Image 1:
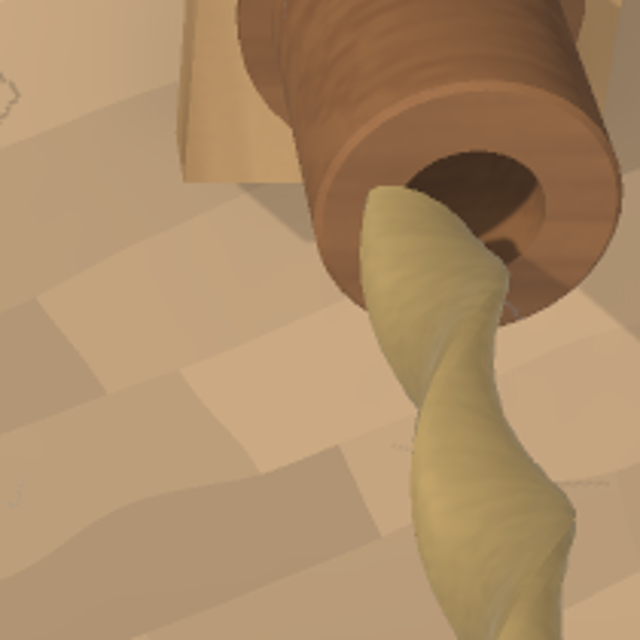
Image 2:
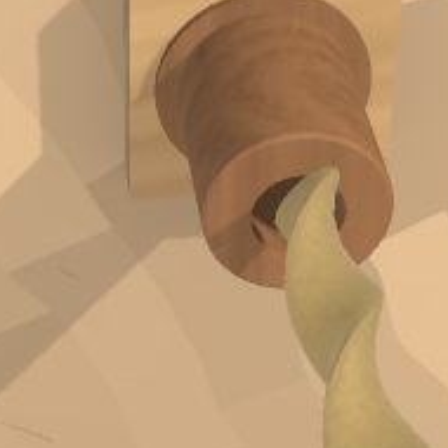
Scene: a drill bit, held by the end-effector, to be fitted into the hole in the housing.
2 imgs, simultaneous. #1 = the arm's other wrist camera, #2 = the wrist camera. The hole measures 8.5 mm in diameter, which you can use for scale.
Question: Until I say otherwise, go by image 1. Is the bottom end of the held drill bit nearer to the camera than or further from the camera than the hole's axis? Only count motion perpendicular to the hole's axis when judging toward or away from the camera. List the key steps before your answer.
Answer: Image 1: leading end at (421, 225), hole at (469, 214)
Image 2: leading end at (307, 198), hole at (298, 215)
Let g be the gap along the axis, d the offset away from image 1's camera, and s the offset to the right in image 1
s ≈ -2.6 mm
In image 1 it looks -0.1 mm out along the axis: 0.59 g + 0.81 d + 0.01 s = -0.1
In image 2 it looks 1.1 mm across the axis (right is positive): -1.0 d + 0.06 s = 1.1
Solving: g = 1.6 mm, d = -1.3 mm
Answer: nearer

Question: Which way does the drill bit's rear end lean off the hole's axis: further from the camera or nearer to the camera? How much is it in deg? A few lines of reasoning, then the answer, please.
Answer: If it were straight, the drill bit would be seen about 36° from end-on
It's seen about 36° from end-on
Its rear end leans 36 - 36 = 0°
Answer: 0°

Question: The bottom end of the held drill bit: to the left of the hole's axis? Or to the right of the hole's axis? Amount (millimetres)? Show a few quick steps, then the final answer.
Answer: Leading end at (421, 225), hole at (469, 214)
Gap along the axis ≈ 1.6 mm
Pushed straight in, it lands at (417, 209)
Its miss has a component of 48.2 px to the left
Scale that way ≈ 18.43 px/mm
Offset = 48.2 / 18.43 = 2.6 mm
Answer: left, 2.6 mm

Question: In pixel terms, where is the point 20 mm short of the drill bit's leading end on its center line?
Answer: (478, 457)

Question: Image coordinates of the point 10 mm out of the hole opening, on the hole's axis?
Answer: (500, 322)

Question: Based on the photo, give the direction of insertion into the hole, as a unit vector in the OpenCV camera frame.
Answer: [0.00, -0.59, 0.81]

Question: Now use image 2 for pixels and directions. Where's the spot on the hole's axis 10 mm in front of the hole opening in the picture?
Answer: (317, 282)

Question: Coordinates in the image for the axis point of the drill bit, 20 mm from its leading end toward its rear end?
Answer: (345, 340)

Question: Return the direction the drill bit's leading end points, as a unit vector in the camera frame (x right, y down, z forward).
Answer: [0.01, -0.58, 0.81]

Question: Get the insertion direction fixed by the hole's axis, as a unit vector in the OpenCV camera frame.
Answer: [0.00, -0.59, 0.81]

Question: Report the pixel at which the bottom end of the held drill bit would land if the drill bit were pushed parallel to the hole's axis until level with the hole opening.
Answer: (304, 188)
